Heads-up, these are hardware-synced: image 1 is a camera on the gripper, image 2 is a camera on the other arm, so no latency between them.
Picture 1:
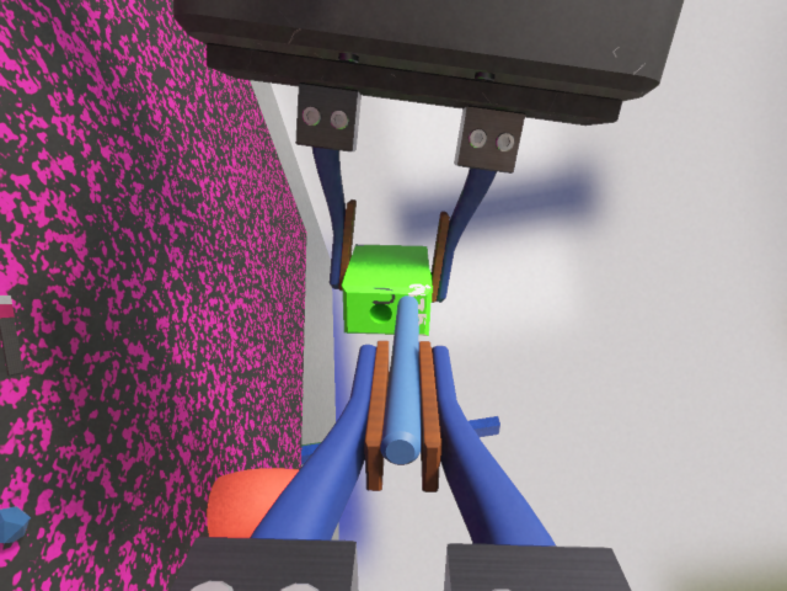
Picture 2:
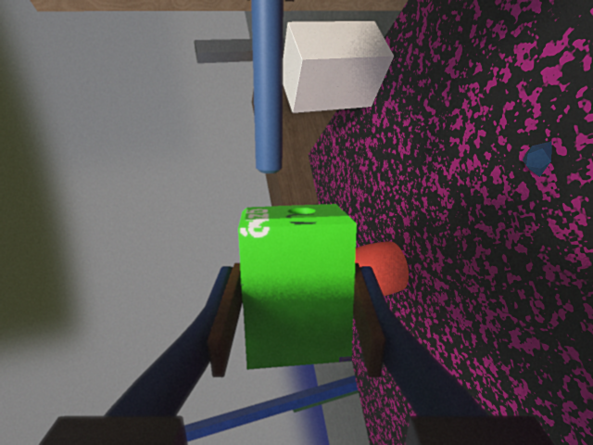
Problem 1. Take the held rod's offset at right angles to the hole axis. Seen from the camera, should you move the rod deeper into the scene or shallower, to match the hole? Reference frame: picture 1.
Deeper
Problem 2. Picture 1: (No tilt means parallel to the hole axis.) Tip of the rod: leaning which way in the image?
Right
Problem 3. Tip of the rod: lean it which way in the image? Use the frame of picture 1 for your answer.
Left
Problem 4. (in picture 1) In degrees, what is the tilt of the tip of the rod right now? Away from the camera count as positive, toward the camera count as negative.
+8°
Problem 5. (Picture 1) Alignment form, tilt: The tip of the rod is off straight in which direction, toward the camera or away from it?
The tip is off straight by 8° away from the camera.
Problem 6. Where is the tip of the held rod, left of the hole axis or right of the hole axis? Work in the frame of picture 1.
right
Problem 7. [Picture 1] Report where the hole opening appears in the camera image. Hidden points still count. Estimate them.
(380, 313)
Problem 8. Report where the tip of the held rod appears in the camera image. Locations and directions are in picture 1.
(407, 304)
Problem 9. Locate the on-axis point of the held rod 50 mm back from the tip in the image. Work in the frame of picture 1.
(402, 405)
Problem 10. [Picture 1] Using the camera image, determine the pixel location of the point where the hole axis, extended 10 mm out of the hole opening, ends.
(378, 330)
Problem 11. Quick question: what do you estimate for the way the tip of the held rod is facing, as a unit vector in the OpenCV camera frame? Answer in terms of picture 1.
[0.05, -0.30, 0.95]
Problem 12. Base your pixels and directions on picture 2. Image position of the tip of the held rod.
(269, 171)
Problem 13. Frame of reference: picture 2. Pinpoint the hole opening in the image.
(301, 210)
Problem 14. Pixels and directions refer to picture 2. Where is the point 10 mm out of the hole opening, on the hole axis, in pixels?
(301, 170)
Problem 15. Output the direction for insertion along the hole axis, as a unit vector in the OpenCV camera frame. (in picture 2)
[0.01, 0.97, 0.26]
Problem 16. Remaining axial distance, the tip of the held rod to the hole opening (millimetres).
10.9 mm
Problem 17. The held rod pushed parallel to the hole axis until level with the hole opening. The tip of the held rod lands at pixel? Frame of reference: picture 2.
(270, 221)
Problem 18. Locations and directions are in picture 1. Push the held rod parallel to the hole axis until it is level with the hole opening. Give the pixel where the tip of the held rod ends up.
(407, 287)
